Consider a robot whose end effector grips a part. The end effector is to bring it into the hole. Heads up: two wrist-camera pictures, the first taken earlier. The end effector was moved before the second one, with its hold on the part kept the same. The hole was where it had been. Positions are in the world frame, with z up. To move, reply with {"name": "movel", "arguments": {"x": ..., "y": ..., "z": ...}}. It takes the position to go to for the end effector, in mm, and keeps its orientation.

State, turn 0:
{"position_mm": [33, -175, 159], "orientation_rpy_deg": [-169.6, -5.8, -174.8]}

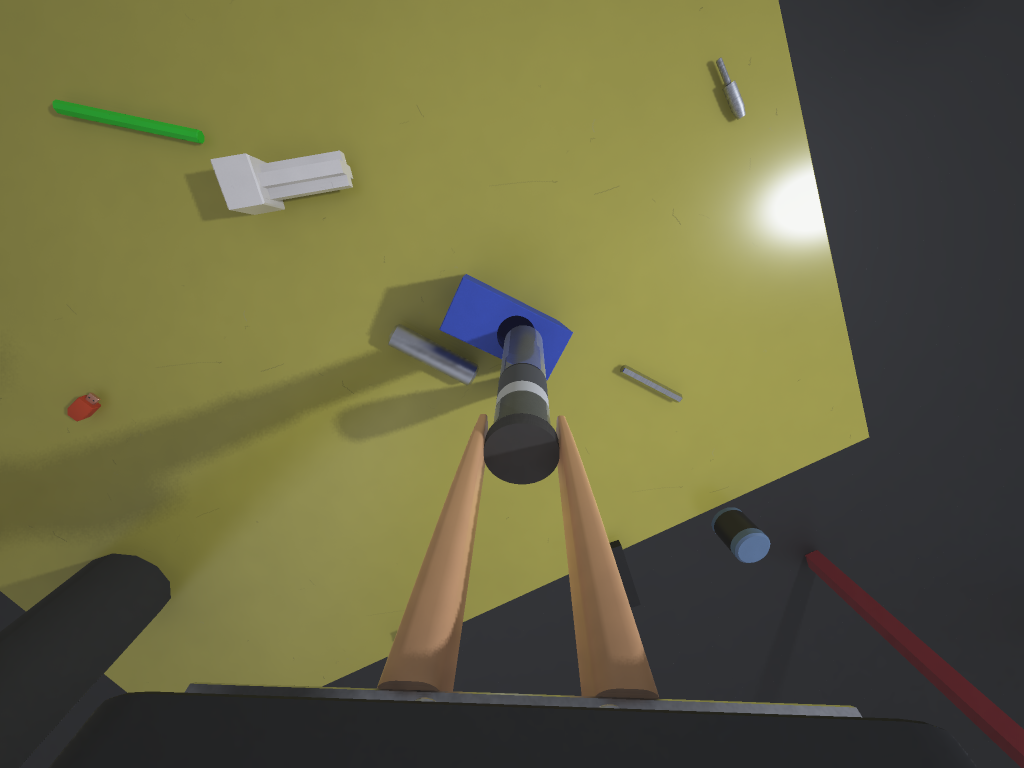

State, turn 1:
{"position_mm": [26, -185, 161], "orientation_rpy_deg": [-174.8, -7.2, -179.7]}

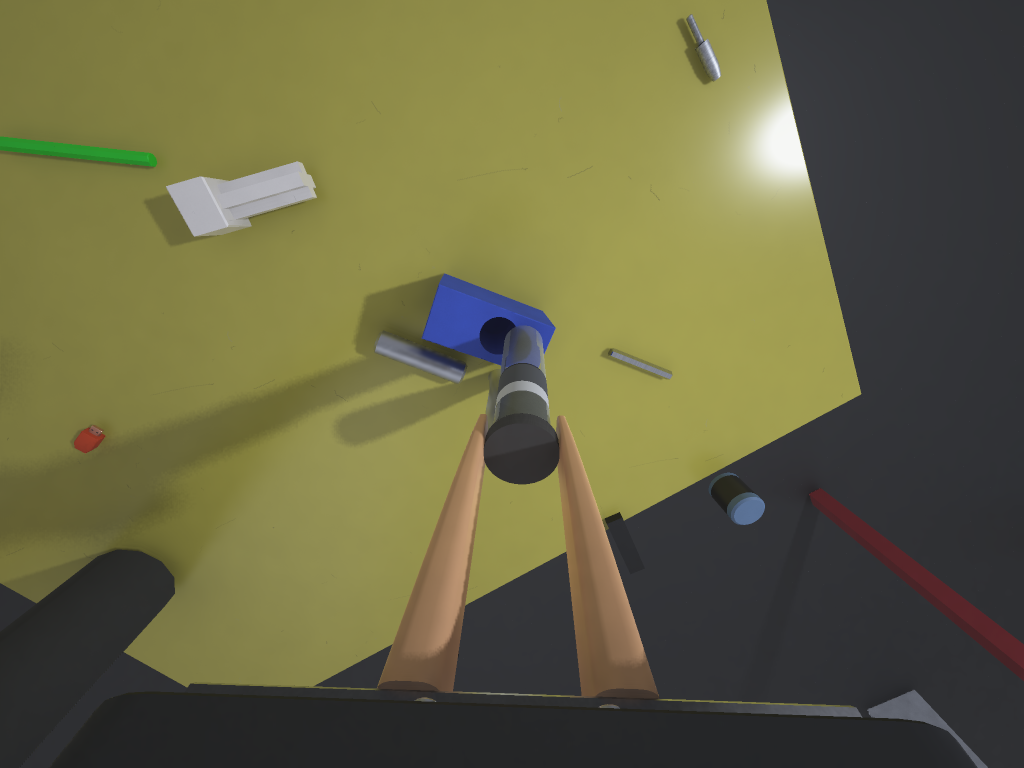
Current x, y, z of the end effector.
[26, -185, 161]
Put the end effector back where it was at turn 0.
{"name": "movel", "arguments": {"x": 33, "y": -175, "z": 159}}
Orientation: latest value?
[-174.8, -7.2, -179.7]
